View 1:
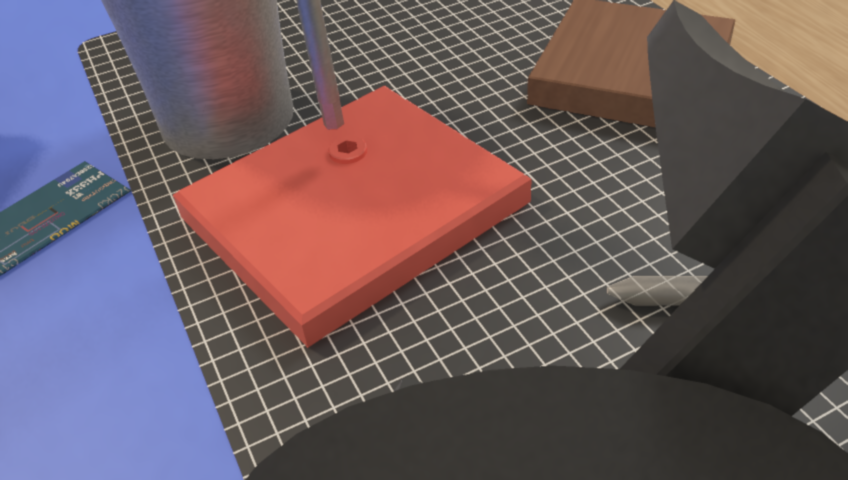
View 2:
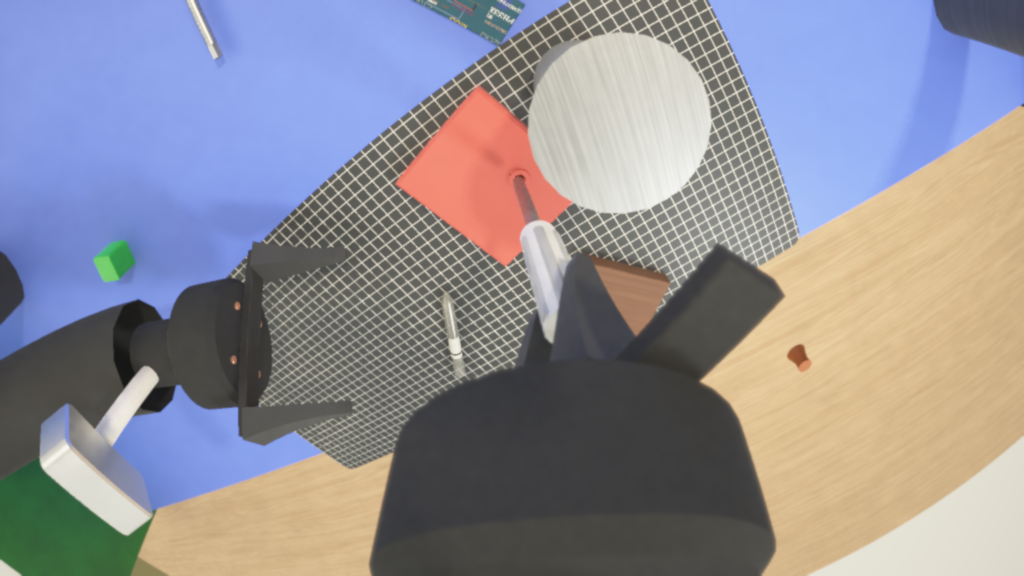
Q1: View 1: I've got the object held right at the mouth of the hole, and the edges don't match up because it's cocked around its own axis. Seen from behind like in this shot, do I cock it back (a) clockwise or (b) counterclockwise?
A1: a

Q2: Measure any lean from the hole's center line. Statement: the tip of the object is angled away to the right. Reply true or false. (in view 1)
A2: true

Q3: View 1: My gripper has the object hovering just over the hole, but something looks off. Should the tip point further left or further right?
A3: Further left.

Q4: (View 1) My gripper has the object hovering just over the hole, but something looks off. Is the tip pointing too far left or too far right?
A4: Too far right.

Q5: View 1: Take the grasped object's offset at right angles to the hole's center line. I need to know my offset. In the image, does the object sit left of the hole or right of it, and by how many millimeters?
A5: Left of it, 3.1 mm

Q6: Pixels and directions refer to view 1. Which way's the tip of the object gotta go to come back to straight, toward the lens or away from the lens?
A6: Away
